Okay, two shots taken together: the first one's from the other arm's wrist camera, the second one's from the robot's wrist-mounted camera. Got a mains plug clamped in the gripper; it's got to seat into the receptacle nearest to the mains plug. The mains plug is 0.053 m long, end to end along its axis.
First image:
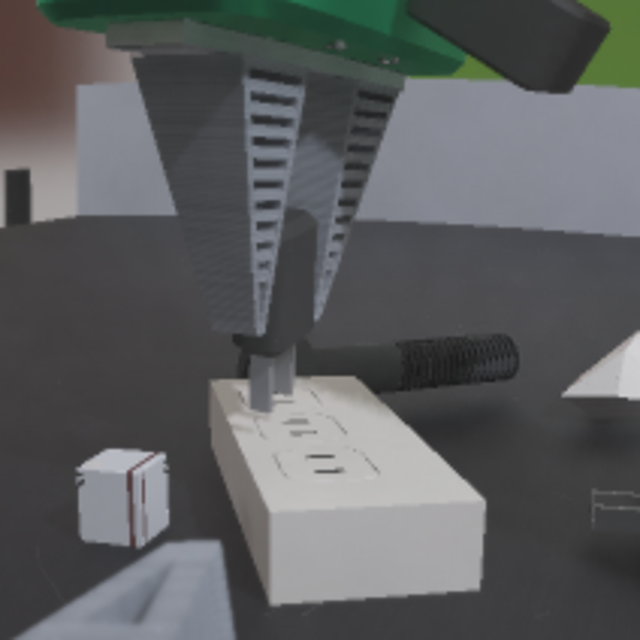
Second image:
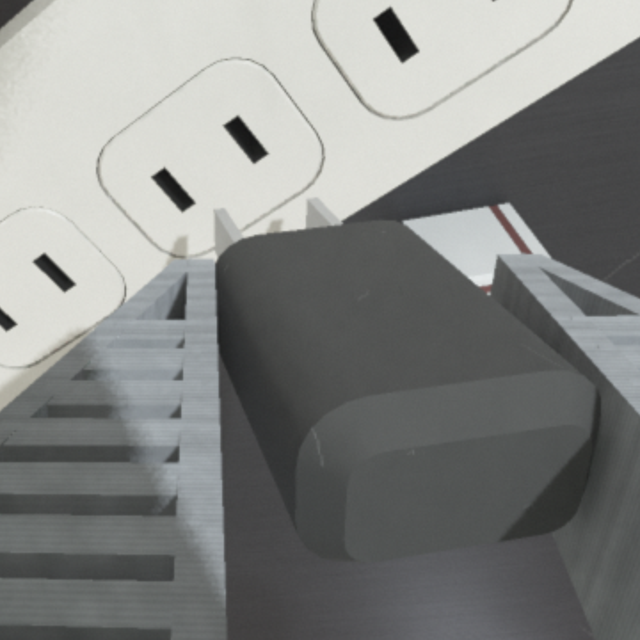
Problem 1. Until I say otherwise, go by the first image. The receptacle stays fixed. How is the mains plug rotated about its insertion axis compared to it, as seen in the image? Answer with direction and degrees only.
clockwise 36 degrees
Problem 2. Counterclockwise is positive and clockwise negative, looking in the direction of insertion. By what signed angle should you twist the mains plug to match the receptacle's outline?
+36°
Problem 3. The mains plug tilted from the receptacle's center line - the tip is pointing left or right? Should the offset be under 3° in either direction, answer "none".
none
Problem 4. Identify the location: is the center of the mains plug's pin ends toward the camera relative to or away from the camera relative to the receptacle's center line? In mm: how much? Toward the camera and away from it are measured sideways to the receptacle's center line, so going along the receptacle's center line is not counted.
Toward, 4.2 mm
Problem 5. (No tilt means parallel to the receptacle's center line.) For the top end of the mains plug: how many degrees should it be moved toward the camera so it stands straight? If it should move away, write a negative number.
-13°
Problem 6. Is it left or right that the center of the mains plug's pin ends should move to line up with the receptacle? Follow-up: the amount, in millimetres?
Right, 7.8 mm
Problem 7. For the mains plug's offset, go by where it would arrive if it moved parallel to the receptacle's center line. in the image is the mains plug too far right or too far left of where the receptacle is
too far left
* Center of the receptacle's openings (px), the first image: (299, 427)
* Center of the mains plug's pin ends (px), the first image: (271, 402)
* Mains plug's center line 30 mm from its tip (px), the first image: (274, 300)
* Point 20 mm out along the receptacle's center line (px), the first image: (300, 357)
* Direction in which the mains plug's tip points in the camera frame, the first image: [-0.06, 0.85, 0.53]
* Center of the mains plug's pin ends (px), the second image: (265, 223)
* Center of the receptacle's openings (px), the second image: (209, 165)
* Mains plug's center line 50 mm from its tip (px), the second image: (448, 469)
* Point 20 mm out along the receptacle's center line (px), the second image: (214, 238)
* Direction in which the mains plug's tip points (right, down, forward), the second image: [-0.14, -0.40, 0.91]
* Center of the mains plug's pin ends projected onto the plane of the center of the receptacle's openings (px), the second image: (259, 196)
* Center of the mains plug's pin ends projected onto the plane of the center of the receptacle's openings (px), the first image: (271, 431)
